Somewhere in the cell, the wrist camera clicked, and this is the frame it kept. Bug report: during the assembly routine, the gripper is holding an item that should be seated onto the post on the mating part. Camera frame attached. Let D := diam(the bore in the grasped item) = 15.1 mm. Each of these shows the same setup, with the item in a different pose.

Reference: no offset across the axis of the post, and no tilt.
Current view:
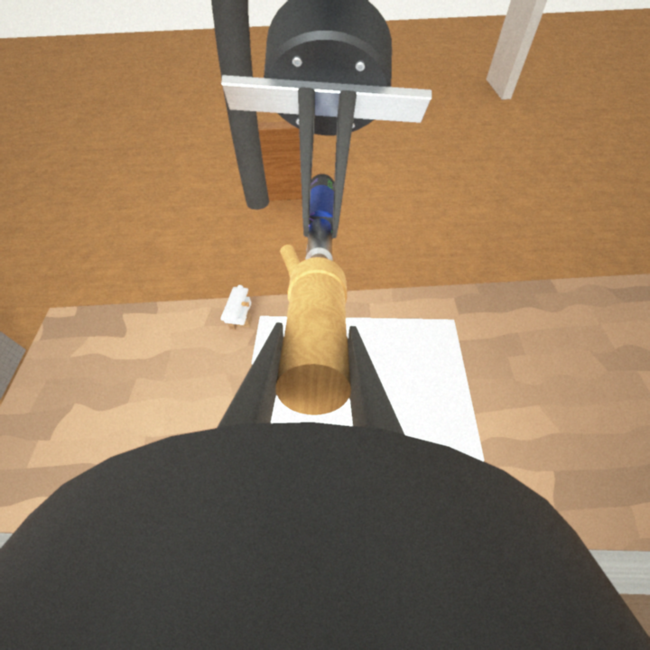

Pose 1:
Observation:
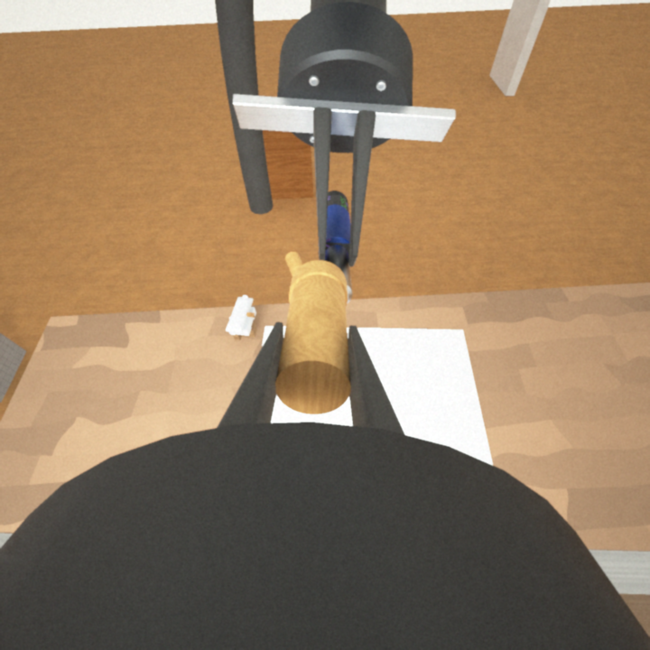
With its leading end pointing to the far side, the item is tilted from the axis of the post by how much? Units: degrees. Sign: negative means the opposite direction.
2.8

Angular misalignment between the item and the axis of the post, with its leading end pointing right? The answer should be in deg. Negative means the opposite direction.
0.4

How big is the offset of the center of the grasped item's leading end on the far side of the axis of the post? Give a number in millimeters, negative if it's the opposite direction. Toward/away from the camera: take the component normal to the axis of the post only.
-7.0
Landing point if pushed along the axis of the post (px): (319, 284)
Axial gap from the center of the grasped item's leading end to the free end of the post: 0.8 mm

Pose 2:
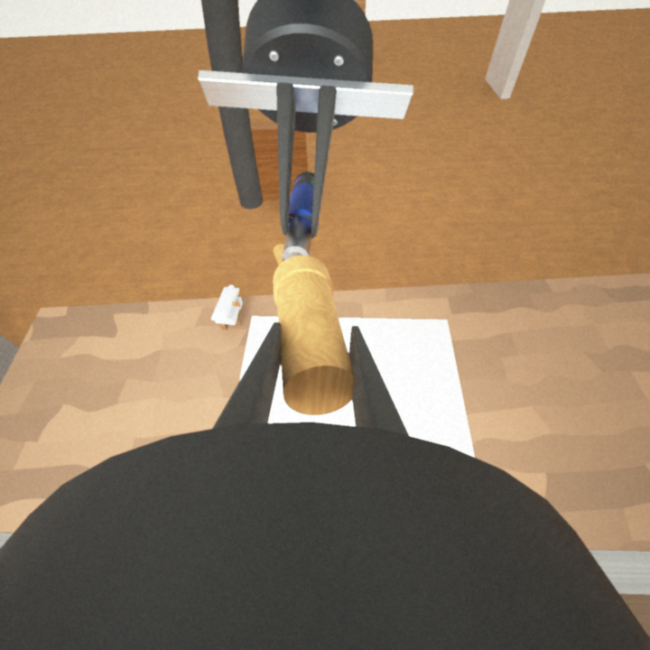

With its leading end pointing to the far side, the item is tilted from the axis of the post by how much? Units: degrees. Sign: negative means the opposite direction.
-0.3

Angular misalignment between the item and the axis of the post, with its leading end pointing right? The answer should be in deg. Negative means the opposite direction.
-8.6

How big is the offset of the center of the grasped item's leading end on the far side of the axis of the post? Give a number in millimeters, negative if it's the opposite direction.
0.3
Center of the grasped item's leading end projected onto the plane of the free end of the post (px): (303, 262)
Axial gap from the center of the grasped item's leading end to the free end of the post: 17.4 mm

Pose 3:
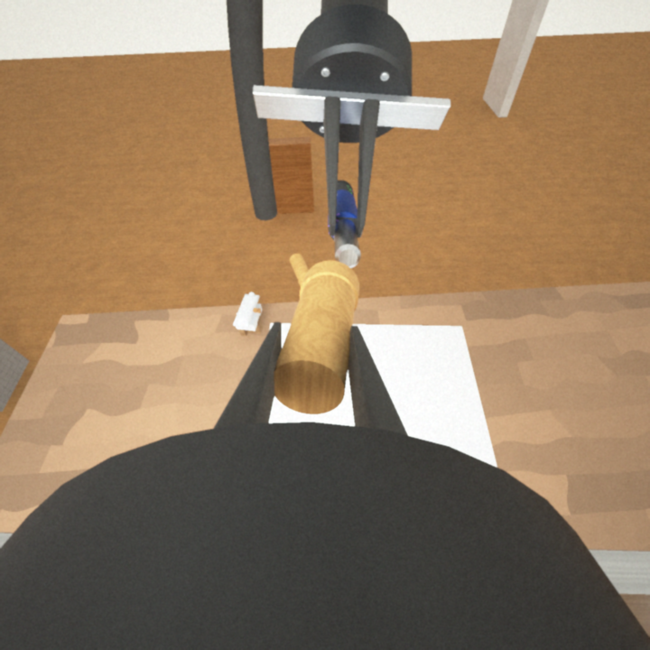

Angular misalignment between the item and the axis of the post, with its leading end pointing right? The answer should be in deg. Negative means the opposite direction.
7.1
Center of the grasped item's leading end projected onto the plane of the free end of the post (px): (331, 259)
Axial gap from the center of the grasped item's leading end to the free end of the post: 29.6 mm

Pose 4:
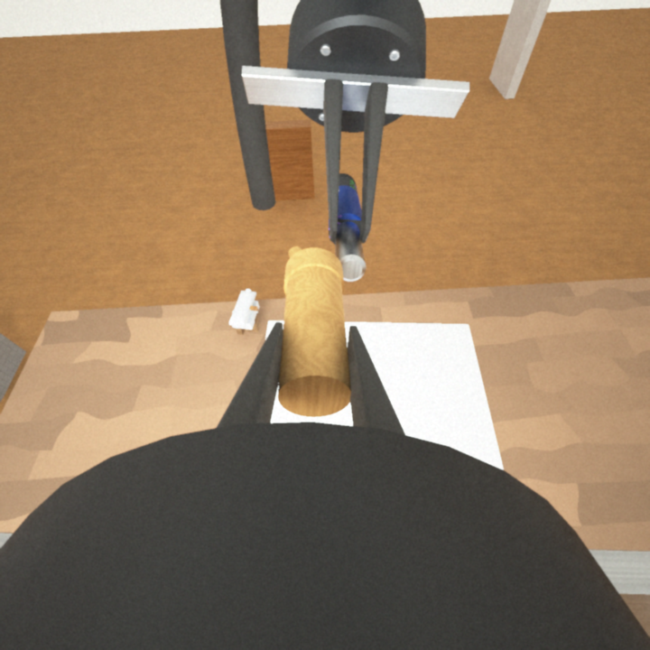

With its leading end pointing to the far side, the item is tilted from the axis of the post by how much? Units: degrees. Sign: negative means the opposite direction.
-7.8

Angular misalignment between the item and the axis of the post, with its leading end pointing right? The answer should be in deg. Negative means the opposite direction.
-1.6

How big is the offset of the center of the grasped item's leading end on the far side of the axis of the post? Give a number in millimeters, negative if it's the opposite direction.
-1.9
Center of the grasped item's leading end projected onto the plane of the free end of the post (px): (314, 267)
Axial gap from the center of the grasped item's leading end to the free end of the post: 4.0 mm

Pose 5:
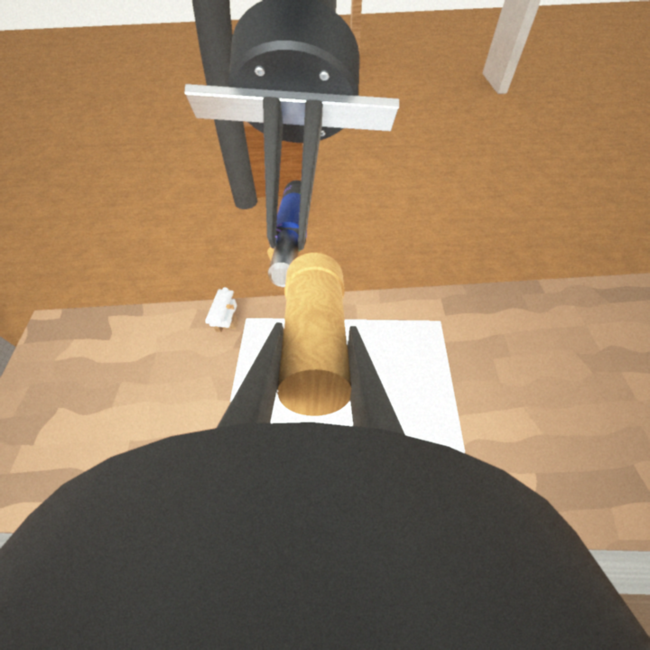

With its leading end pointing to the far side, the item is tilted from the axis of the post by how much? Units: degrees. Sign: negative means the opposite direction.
-2.6

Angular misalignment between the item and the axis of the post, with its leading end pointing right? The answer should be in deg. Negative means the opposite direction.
-1.8

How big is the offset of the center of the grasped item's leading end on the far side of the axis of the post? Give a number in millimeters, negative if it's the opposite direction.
-10.5
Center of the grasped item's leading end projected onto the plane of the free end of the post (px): (315, 262)
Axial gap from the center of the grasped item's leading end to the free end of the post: 14.3 mm

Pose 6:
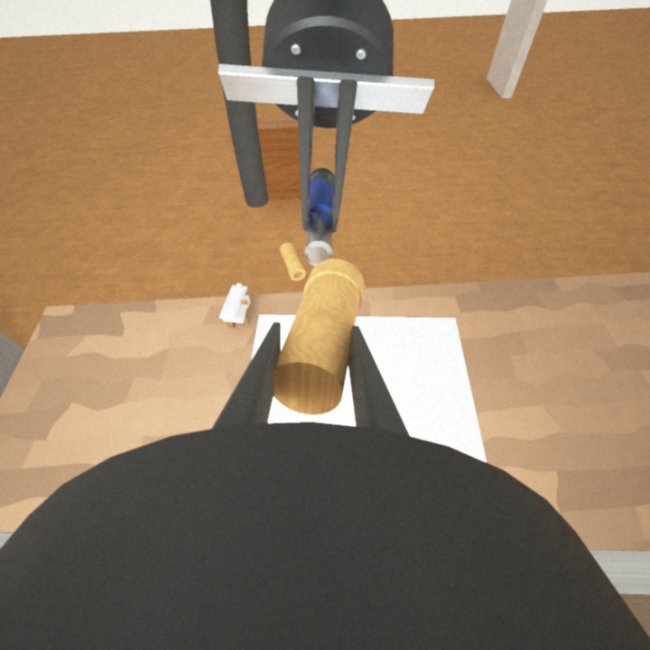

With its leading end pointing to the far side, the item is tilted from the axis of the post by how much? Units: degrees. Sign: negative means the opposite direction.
0.6

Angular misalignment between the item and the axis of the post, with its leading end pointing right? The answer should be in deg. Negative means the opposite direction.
9.5

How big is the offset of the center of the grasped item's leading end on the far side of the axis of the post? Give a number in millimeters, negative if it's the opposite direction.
5.6
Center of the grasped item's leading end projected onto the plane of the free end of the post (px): (335, 266)
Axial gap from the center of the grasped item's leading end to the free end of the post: 17.7 mm
